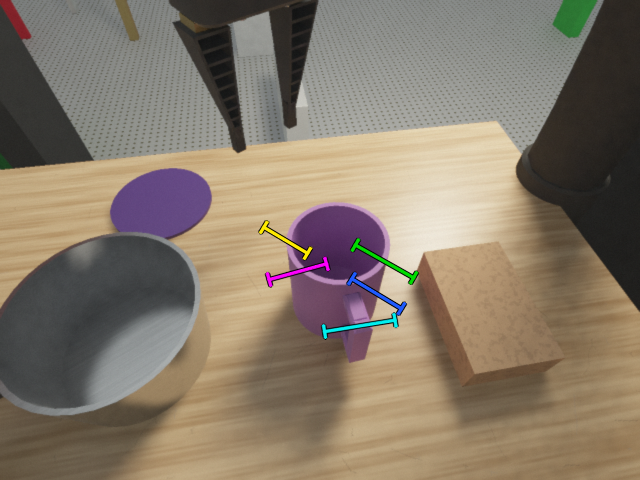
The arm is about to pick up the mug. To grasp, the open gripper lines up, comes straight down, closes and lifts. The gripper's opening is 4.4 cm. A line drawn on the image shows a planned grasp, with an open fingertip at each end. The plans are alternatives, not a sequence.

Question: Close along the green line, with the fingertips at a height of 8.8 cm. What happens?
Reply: The fingers miss it, and close on air.

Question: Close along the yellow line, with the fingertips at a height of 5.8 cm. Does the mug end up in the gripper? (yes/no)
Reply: yes

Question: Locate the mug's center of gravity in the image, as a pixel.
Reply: (337, 283)
